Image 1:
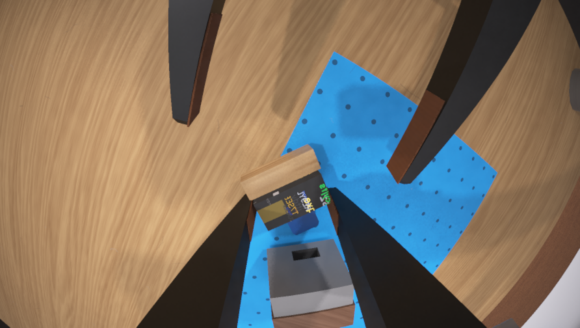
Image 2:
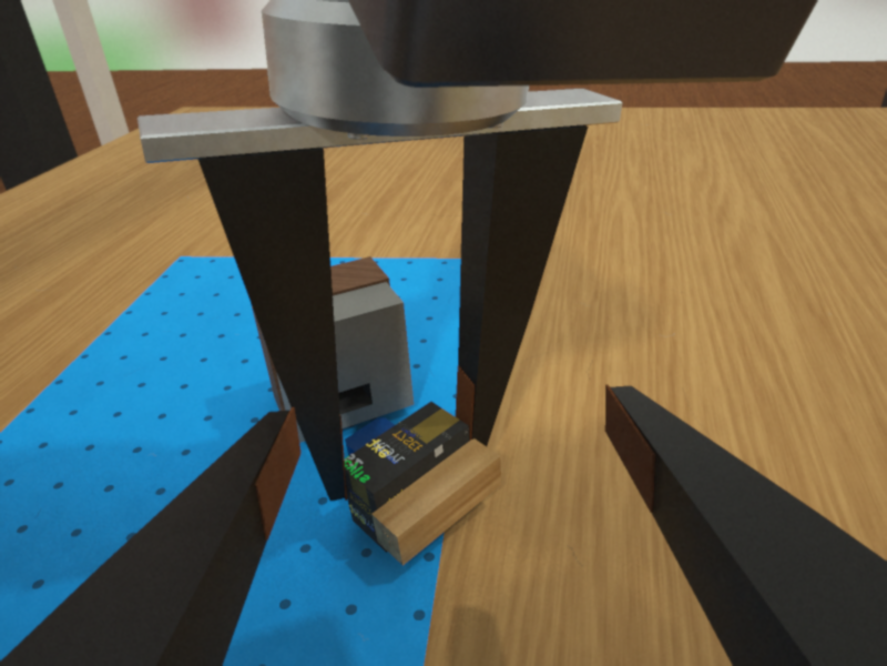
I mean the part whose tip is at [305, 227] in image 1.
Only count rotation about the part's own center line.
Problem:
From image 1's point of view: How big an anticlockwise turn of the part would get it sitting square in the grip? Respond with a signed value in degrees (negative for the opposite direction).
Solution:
-8
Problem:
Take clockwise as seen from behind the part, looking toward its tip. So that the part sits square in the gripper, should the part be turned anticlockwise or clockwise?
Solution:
Clockwise
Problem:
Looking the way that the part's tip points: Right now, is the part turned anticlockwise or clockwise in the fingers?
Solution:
Anticlockwise
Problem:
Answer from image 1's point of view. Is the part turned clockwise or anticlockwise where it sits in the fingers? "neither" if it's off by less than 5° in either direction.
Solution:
Anticlockwise
